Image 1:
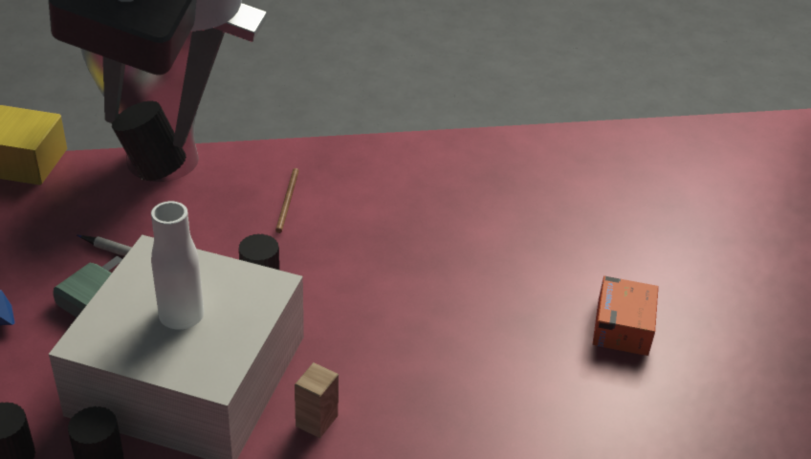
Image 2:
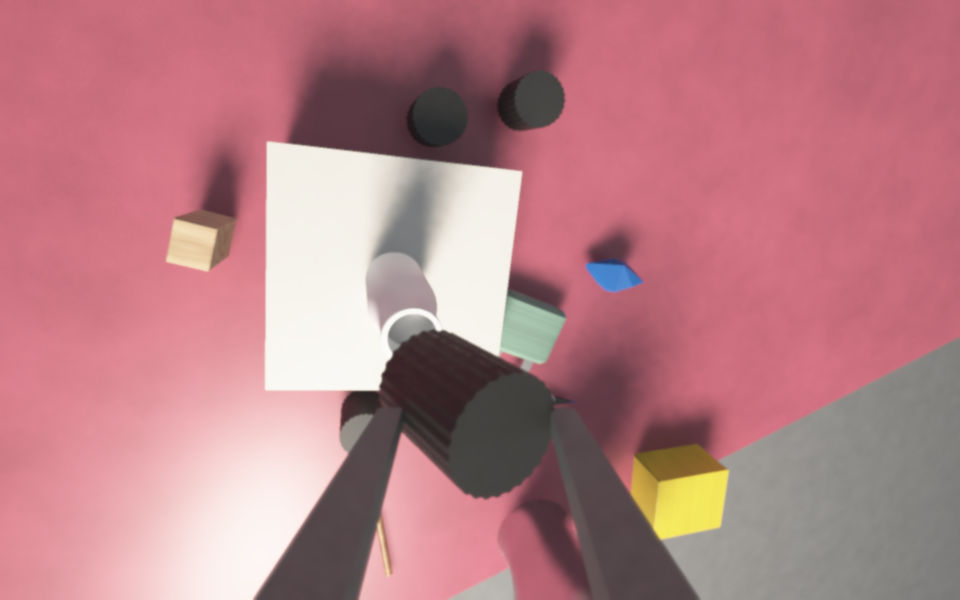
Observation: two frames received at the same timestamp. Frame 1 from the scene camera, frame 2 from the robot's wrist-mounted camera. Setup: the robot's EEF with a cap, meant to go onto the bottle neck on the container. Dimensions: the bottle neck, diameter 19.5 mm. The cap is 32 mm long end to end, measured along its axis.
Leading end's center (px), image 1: (162, 165)
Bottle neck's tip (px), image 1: (169, 212)
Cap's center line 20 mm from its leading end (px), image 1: (145, 134)
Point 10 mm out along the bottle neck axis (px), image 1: (167, 197)
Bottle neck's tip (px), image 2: (412, 337)
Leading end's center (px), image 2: (428, 380)
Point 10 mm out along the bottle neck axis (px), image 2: (416, 349)
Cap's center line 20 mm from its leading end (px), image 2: (473, 412)
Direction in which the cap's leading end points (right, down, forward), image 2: [-0.56, -0.21, 0.80]
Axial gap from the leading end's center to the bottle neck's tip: 32 mm
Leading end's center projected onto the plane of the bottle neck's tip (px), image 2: (413, 336)
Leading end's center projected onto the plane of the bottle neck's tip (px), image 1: (168, 212)

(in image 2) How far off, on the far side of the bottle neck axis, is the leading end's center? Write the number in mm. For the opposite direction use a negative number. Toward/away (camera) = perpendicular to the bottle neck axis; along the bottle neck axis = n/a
0

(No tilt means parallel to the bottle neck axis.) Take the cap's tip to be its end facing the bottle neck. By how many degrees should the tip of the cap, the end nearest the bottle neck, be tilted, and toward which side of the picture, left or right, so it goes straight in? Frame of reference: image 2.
20° to the right

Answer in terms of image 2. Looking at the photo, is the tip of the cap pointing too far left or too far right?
It's pointing too far left.
